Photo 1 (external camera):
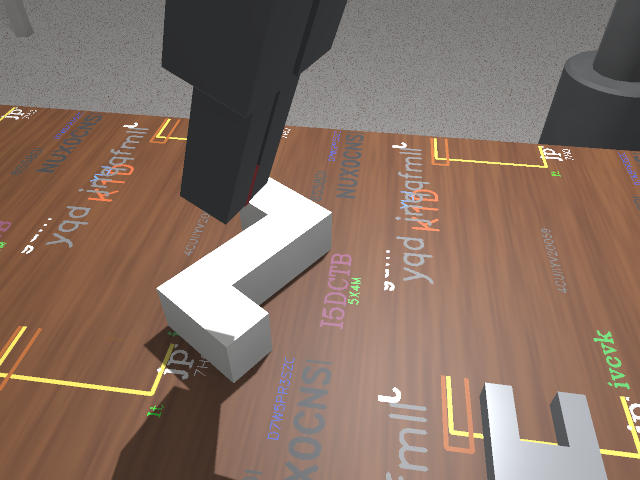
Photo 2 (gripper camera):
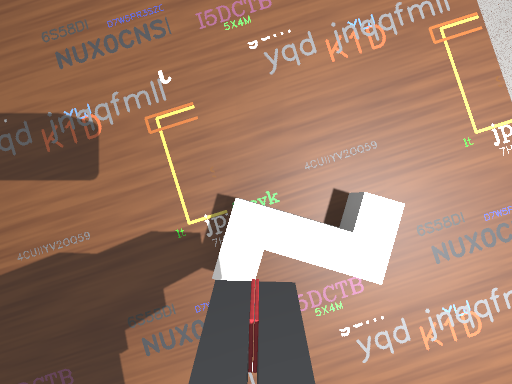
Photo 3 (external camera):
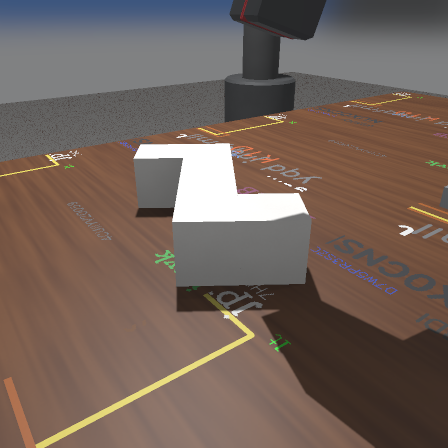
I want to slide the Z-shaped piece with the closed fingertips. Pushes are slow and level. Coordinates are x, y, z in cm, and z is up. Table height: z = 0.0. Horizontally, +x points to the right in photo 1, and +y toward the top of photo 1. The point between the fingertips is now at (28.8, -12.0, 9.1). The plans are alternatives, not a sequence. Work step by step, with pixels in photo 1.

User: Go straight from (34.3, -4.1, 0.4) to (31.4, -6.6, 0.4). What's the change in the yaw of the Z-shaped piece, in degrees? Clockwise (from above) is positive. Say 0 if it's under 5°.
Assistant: Center of mass: (253, 266)
Path: (347, 226) to (300, 254)
Looking along the push, its line passes 0.2 cm left of the center of mass.
That leaves almost no lever to turn it.
Answer: 0

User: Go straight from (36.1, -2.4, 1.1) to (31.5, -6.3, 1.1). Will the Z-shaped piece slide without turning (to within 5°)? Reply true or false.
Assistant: Center of mass: (253, 266)
Path: (375, 201) to (301, 243)
The line of the push goes through the center of mass.
That leaves almost no lever to turn it.
Answer: true
